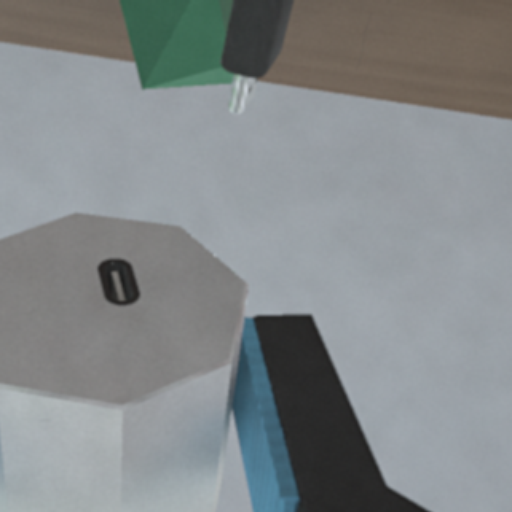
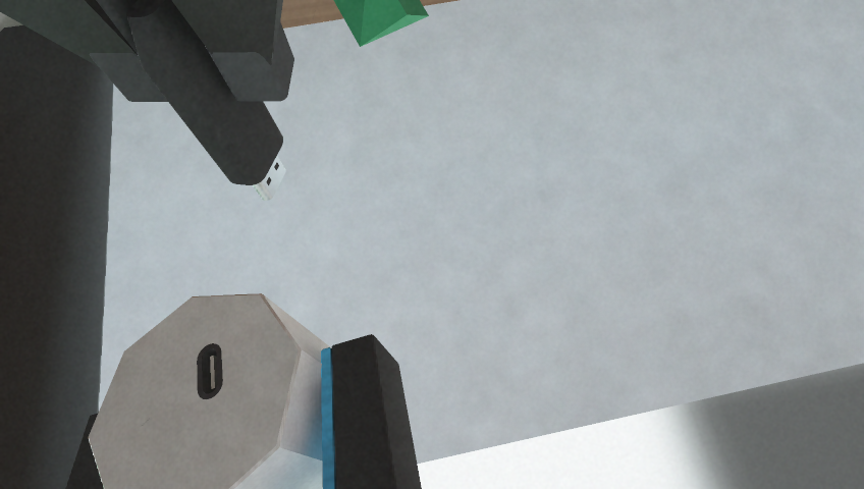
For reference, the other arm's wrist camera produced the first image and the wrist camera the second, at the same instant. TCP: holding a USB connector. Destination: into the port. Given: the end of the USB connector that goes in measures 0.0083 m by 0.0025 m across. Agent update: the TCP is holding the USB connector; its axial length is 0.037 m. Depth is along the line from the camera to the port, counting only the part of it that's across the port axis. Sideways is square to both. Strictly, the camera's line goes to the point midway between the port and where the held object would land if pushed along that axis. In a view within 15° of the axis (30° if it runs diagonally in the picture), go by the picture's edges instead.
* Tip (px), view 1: (240, 102)
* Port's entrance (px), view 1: (118, 281)
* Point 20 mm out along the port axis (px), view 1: (120, 158)
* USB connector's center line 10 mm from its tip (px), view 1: (255, 40)
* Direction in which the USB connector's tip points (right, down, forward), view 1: [-0.06, 0.72, 0.69]
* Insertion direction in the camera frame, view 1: [0.04, 0.73, 0.68]
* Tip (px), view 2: (274, 184)
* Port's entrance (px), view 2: (209, 370)
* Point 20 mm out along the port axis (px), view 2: (124, 331)
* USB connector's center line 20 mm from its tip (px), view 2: (220, 103)
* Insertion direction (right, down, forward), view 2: [0.25, 0.50, 0.83]
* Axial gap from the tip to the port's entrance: 11.9 mm
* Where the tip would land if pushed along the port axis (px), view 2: (303, 218)
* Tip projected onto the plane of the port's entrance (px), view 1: (233, 169)

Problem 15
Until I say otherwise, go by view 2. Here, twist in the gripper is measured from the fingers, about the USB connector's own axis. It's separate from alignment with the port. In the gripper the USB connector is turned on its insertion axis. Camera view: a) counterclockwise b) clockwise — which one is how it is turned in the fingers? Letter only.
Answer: b

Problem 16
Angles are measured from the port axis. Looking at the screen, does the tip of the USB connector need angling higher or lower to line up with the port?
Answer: Higher

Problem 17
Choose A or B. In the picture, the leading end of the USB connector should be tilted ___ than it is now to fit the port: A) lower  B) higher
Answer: B

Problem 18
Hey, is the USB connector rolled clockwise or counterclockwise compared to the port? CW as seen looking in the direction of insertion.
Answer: Clockwise

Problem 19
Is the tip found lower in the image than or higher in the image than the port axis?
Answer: Higher

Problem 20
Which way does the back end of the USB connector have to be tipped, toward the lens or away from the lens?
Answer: Away from the lens

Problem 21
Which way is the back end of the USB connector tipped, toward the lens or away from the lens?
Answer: Toward the lens
